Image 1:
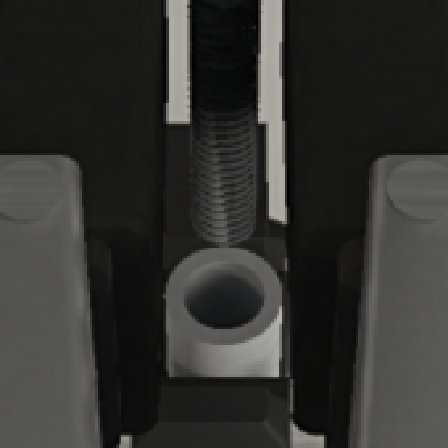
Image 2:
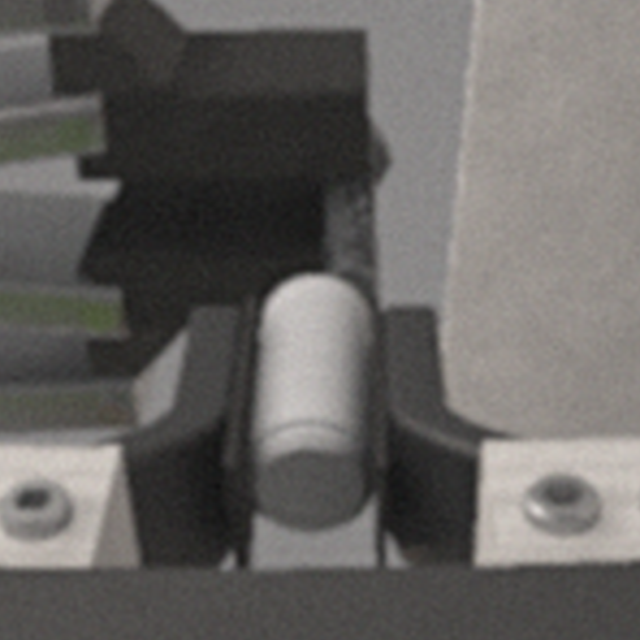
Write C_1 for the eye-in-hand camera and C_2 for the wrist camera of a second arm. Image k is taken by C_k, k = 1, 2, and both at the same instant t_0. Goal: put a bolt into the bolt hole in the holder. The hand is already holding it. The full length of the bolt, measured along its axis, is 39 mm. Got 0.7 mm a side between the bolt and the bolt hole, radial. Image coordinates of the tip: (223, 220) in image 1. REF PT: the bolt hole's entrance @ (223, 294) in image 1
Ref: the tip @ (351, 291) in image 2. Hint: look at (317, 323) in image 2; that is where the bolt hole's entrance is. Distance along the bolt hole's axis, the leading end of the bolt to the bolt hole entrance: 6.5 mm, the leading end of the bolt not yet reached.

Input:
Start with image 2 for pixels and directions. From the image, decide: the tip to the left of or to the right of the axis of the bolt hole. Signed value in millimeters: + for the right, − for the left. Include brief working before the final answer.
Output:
Tip at (351, 291), bolt hole at (317, 323)
Gap along the axis ≈ 6.5 mm
Pushed straight in, it lands at (351, 323)
Its miss has a component of 34.1 px to the right
Scale that way ≈ 9.91 px/mm
Offset = 34.1 / 9.91 = 3.4 mm
So: 3.4

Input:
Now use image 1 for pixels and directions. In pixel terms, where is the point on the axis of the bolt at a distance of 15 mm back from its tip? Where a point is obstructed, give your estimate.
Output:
(224, 112)

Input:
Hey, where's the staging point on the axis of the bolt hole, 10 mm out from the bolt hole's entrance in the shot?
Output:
(223, 228)

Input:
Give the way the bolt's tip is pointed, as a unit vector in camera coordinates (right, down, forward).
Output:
[0.00, 0.74, 0.67]

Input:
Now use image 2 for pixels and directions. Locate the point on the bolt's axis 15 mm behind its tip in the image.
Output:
(351, 227)

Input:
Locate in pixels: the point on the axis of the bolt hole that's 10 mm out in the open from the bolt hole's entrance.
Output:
(319, 275)

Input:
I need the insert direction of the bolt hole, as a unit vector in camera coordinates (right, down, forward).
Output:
[0.02, 0.52, -0.85]

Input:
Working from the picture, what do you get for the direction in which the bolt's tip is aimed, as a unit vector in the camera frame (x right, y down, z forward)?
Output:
[0.02, 0.52, -0.85]

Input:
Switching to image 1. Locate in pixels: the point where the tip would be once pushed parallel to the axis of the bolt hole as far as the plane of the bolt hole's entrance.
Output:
(223, 263)

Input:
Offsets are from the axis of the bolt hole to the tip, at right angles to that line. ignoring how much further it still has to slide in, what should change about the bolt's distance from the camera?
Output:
make it closer

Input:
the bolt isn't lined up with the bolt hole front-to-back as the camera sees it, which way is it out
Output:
back, away from the camera
